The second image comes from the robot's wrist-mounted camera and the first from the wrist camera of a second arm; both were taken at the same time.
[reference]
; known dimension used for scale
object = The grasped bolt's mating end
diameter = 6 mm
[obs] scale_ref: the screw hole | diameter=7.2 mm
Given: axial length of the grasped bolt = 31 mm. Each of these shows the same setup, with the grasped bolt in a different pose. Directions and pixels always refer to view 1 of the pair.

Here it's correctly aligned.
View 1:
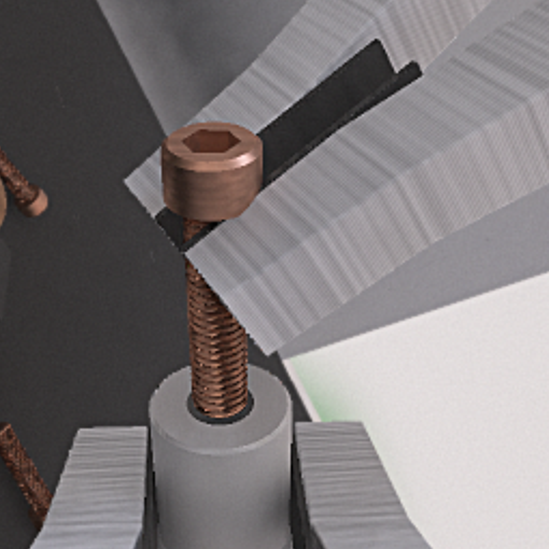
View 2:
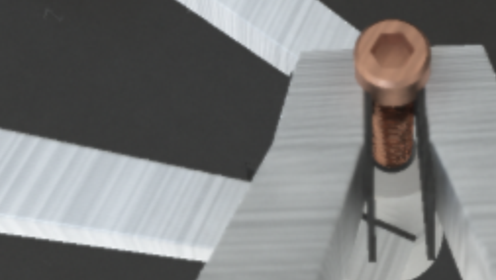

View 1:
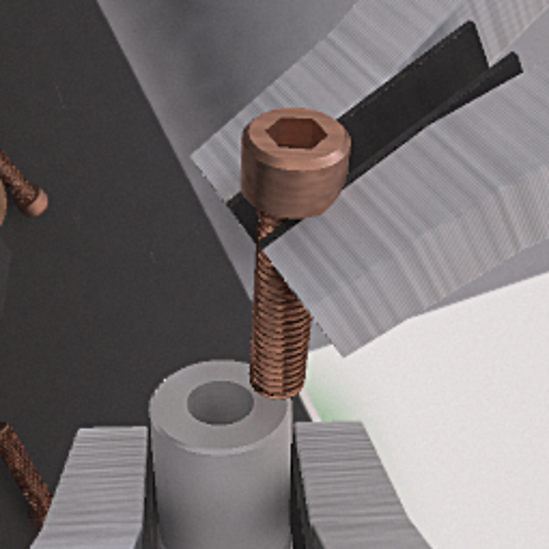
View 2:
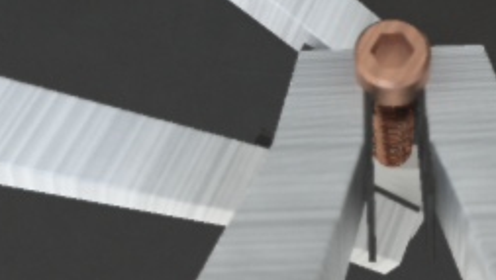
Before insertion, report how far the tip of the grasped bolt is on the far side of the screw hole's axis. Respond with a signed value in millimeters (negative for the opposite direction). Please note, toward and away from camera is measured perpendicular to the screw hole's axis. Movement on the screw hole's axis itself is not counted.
0
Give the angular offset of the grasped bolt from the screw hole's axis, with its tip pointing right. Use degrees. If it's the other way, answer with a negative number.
-3
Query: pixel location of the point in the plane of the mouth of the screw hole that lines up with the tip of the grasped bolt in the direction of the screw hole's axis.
(276, 403)
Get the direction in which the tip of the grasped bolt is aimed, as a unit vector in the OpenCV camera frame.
[-0.02, 0.75, 0.66]
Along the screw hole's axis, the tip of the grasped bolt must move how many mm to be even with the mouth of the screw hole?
3 mm

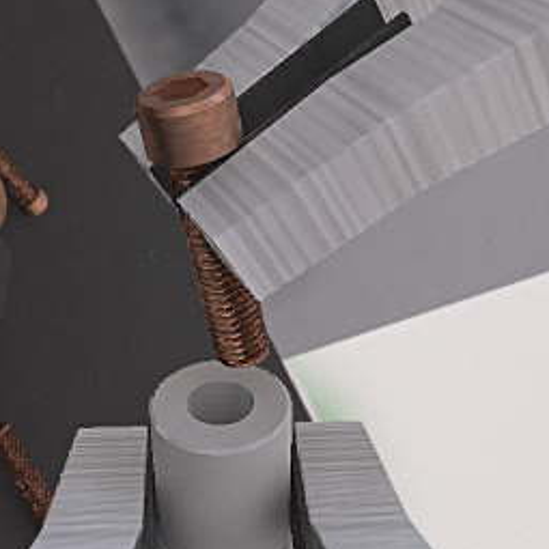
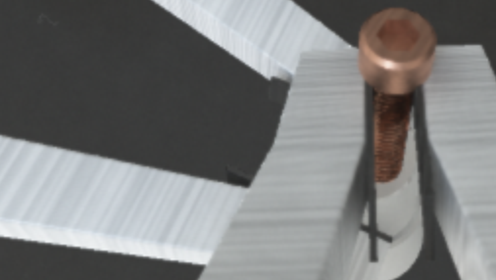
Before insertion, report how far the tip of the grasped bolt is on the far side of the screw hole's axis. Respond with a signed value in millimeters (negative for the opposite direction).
3
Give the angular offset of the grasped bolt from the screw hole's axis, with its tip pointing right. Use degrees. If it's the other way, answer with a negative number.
10
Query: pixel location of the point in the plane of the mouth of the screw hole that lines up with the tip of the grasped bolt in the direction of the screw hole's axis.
(243, 382)
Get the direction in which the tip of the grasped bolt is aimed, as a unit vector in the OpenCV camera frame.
[0.19, 0.82, 0.54]
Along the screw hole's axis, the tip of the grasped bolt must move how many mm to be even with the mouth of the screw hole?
4 mm

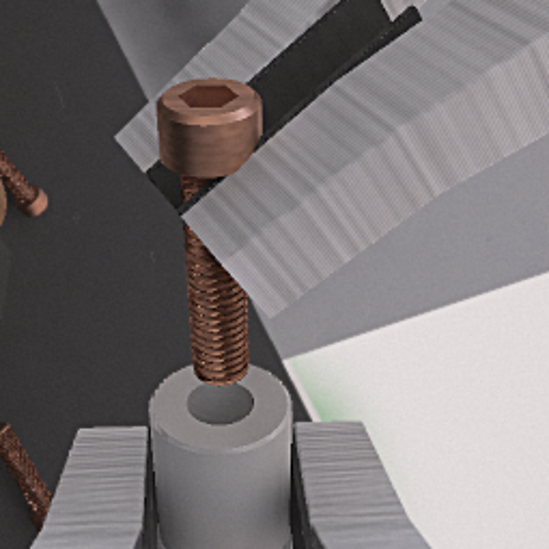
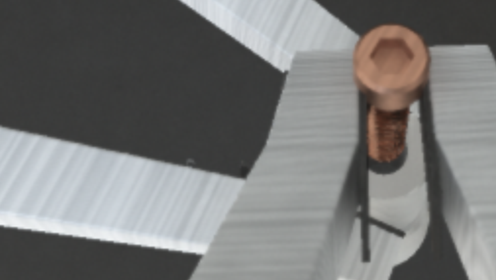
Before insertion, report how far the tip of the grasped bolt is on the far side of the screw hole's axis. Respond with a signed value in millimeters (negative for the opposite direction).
0
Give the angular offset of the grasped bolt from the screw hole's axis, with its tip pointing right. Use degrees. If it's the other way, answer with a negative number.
1
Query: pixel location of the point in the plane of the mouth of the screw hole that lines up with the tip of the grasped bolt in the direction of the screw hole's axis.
(222, 401)
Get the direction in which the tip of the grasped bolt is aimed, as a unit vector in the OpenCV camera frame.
[0.04, 0.83, 0.56]
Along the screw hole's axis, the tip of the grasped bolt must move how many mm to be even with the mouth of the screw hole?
4 mm

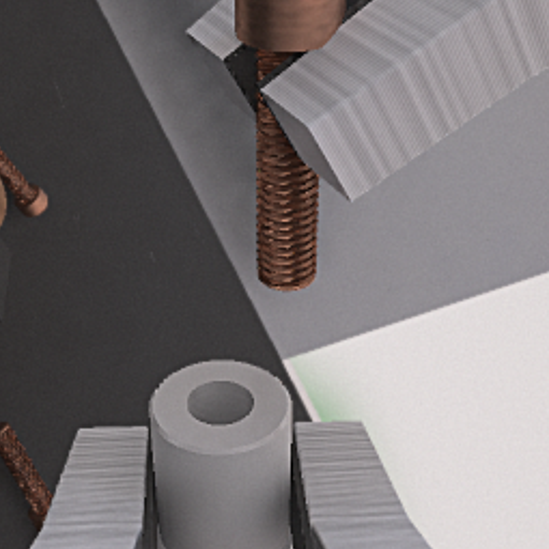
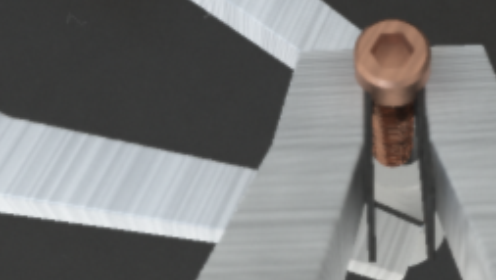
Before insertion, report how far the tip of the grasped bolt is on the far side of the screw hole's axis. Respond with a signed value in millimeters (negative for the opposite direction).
1
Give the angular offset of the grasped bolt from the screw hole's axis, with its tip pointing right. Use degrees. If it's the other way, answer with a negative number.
0
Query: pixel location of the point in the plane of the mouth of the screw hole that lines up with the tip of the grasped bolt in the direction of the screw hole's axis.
(285, 394)
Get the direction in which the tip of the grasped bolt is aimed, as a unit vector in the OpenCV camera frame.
[0.03, 0.83, 0.56]
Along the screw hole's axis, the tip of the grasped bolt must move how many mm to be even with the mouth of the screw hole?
15 mm

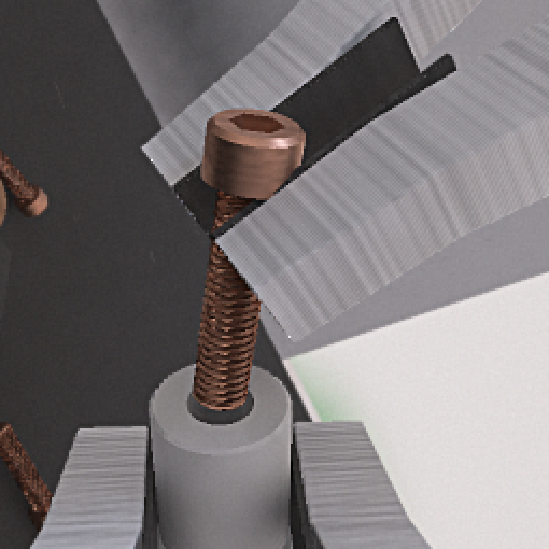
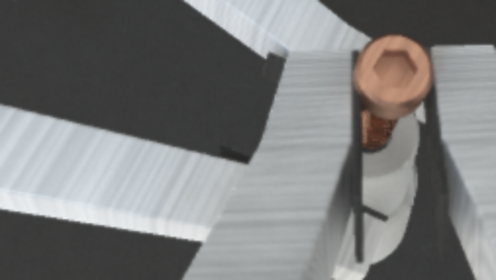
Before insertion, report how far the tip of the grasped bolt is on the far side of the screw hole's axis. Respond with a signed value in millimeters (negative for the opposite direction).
0
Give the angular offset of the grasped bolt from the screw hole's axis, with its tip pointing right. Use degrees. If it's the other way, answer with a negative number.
-8
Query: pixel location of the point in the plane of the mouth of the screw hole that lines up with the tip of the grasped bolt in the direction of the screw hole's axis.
(219, 400)
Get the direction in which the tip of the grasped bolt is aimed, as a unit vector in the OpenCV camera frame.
[-0.12, 0.88, 0.47]
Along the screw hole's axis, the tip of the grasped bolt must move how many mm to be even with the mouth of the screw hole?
1 mm
